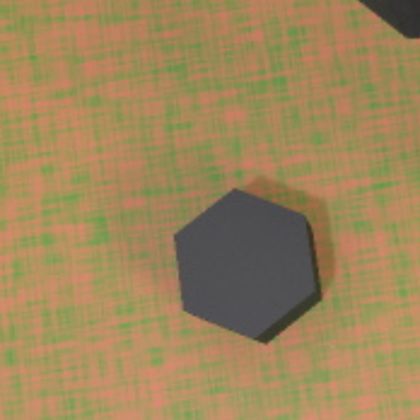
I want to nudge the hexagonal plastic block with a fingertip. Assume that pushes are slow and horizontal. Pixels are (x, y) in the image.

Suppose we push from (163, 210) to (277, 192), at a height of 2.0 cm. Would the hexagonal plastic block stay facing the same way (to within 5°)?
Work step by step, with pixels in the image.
In the image, it goes mostly right.
The center of mass is at (250, 268).
The push's line passes above the center of mass.
Pushing right, above the center of mass, turns it clockwise.
Answer: No
